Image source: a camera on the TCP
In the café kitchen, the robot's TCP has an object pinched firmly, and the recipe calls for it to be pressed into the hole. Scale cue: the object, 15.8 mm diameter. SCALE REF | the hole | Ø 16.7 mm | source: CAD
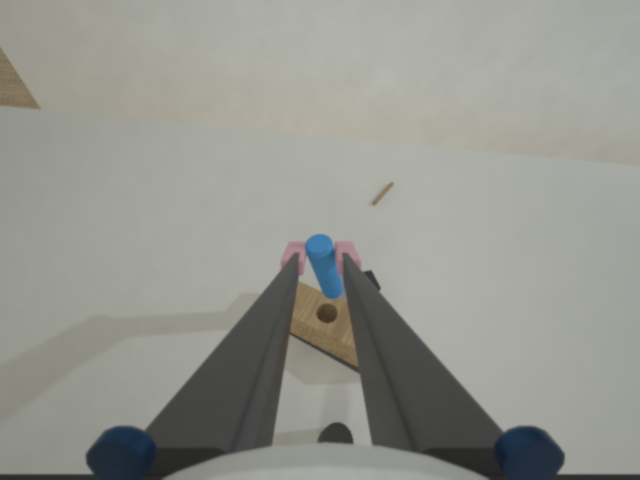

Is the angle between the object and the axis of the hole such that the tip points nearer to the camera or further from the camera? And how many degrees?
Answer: Further, 12 degrees

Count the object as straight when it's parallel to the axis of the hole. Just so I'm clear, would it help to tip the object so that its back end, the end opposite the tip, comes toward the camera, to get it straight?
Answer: No

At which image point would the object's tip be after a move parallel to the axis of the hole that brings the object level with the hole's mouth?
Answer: (331, 301)

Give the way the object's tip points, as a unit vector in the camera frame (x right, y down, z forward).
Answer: [0.17, 0.57, 0.81]

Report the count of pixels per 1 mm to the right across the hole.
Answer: 1.3

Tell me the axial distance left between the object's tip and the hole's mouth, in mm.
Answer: 16.6 mm

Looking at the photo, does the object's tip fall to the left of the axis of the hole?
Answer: No

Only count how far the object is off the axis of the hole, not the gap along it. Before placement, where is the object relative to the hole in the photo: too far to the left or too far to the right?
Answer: It's too far to the right.

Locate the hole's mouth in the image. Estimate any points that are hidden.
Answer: (327, 312)

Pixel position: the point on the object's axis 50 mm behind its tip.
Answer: (321, 255)

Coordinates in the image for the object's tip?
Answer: (332, 290)

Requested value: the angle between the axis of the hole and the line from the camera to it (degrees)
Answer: 29 degrees

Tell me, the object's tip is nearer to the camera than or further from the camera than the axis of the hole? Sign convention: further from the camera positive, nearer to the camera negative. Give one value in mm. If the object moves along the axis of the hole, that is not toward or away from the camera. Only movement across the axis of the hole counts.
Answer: 10.1
